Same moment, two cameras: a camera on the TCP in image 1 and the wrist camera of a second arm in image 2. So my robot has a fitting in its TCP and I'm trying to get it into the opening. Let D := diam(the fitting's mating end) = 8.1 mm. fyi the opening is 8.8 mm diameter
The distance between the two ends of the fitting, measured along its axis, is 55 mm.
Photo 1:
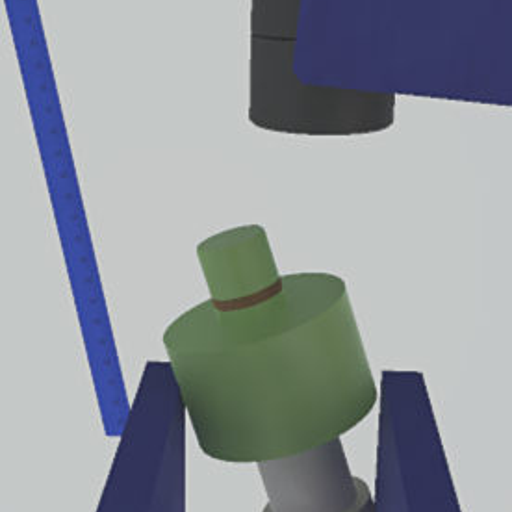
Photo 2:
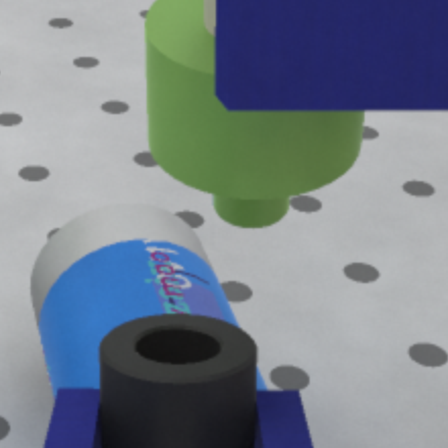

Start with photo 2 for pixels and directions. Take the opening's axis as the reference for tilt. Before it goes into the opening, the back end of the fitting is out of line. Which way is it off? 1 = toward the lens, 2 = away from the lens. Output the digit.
1

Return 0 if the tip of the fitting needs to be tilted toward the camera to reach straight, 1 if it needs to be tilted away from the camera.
0

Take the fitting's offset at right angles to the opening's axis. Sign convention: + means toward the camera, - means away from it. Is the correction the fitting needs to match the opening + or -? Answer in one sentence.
The correction is +.

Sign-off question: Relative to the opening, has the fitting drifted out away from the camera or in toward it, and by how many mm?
Out away from the camera, 9.8 mm

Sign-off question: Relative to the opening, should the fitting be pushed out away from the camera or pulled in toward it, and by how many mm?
In toward the camera, 9.8 mm

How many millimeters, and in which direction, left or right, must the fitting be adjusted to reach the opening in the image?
7.5 mm, left

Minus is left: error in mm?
7.5 mm

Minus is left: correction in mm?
-7.5 mm
